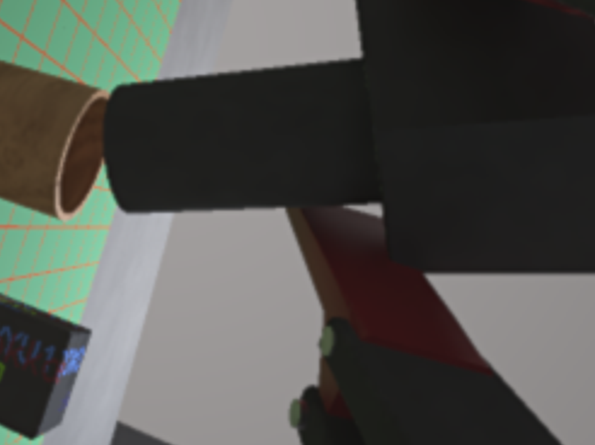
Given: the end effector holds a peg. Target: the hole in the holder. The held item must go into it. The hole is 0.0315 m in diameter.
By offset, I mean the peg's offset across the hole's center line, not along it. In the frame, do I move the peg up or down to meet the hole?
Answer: down

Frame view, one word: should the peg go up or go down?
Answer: down

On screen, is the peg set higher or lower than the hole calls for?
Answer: higher

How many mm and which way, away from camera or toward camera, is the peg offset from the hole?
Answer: 9.8 mm toward the camera.

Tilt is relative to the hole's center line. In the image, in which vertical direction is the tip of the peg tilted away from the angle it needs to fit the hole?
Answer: Down

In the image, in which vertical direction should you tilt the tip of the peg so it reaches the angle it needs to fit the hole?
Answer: Up

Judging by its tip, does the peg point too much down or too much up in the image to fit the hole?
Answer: down

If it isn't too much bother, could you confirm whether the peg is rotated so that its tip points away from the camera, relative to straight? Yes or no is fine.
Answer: Yes

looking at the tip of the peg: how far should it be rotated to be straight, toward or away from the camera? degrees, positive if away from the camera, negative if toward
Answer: -8°

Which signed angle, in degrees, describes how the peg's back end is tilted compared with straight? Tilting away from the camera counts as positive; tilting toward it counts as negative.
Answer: -8°
